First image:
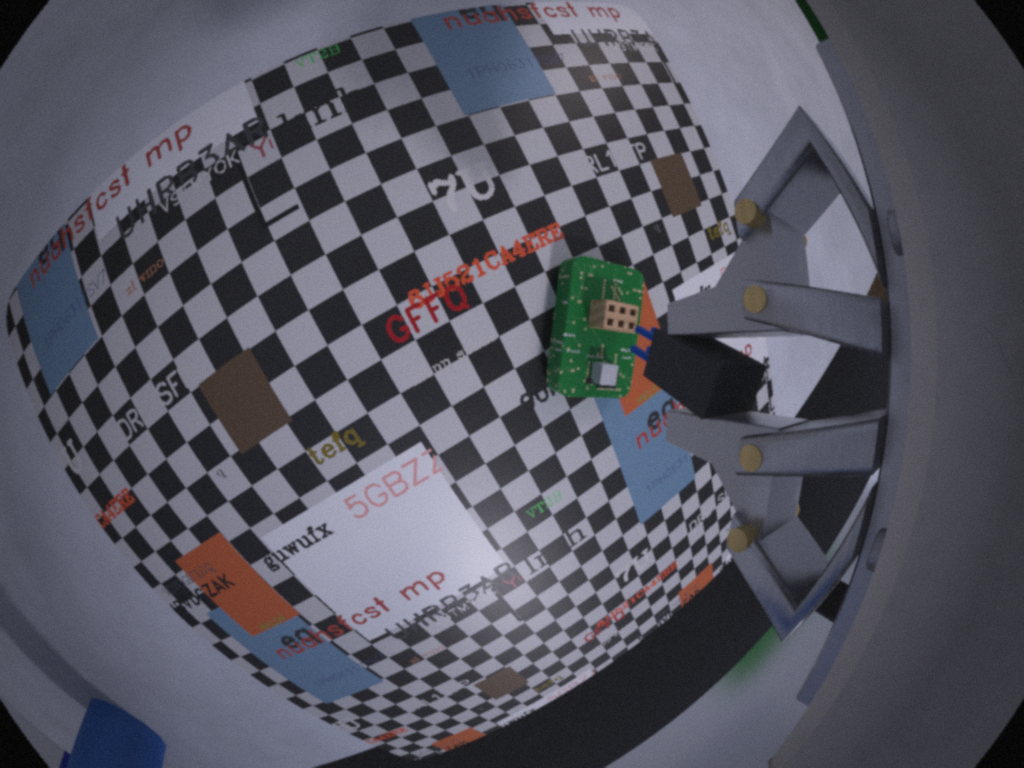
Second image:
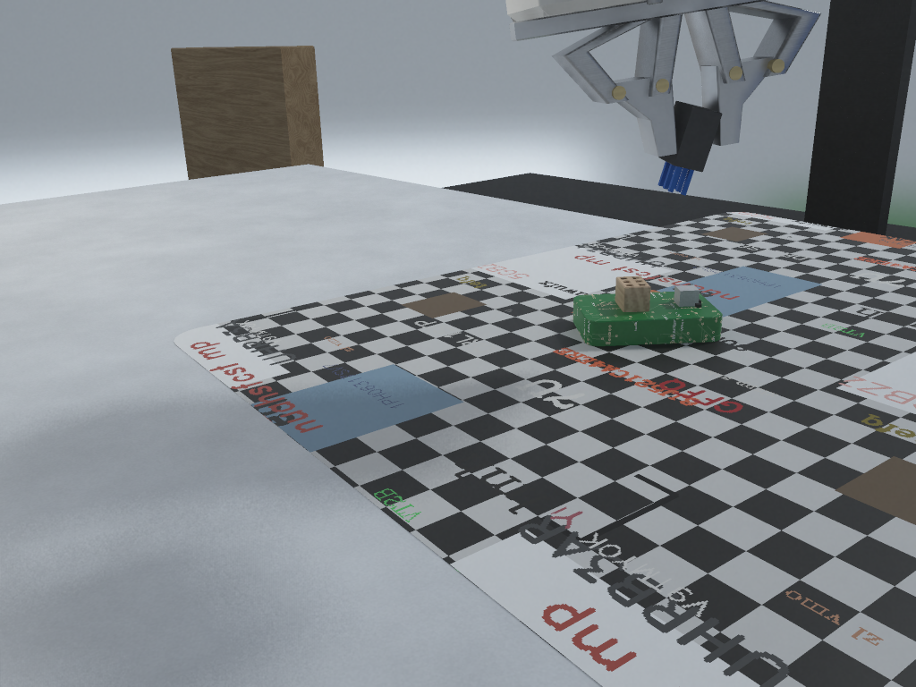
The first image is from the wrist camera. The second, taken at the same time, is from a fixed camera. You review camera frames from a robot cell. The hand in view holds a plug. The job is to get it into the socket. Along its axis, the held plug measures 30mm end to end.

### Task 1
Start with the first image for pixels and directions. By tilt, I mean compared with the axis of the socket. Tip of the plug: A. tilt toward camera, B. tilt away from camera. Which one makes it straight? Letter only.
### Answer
A
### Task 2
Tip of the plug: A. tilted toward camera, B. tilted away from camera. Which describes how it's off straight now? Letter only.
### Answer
B
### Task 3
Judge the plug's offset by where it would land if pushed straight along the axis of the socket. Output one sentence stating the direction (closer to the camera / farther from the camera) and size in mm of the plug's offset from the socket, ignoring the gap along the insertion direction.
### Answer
The plug is 21.0 mm closer to the camera.
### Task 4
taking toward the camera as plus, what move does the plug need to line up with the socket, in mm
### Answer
-21.0 mm
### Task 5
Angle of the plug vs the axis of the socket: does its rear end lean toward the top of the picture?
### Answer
no
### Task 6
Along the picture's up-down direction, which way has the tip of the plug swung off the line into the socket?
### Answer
Upward
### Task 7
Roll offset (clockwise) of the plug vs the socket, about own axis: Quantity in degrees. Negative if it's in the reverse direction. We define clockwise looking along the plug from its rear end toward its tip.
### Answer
-4.7
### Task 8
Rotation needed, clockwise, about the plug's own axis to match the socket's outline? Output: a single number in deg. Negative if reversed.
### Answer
4.7
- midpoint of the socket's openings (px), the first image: (622, 317)
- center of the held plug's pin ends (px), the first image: (650, 339)
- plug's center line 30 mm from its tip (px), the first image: (736, 391)
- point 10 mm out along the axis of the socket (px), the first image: (639, 318)
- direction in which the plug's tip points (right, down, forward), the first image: [-0.29, -0.43, 0.86]
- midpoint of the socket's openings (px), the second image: (633, 281)
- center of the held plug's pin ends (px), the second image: (671, 190)
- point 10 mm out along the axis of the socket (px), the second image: (634, 257)
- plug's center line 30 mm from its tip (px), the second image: (698, 107)
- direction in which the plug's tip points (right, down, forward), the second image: [-0.23, 0.91, 0.35]
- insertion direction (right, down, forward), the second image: [0.02, 0.94, 0.34]
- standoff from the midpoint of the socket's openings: 40.1 mm
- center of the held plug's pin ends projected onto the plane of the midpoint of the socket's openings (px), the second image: (664, 295)
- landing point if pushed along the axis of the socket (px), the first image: (572, 329)
